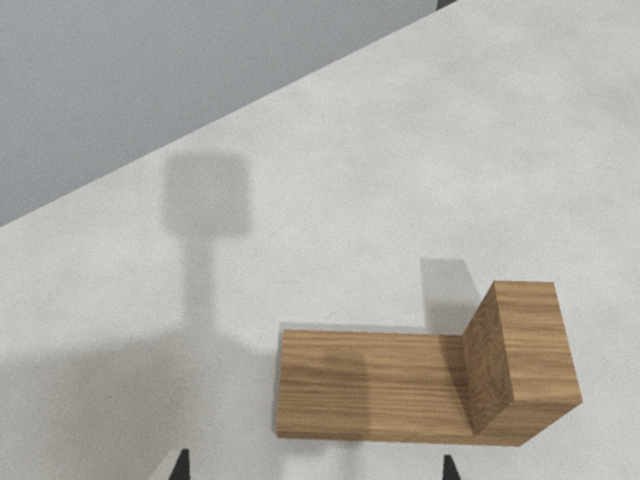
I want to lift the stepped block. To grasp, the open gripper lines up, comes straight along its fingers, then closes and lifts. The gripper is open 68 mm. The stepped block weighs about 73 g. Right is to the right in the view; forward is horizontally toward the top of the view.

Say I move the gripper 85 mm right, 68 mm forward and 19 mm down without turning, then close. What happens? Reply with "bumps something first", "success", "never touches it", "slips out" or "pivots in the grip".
never touches it

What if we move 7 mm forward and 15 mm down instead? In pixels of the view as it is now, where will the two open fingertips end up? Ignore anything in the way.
[203, 450] and [429, 455]

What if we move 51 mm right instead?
[379, 466] and [631, 471]
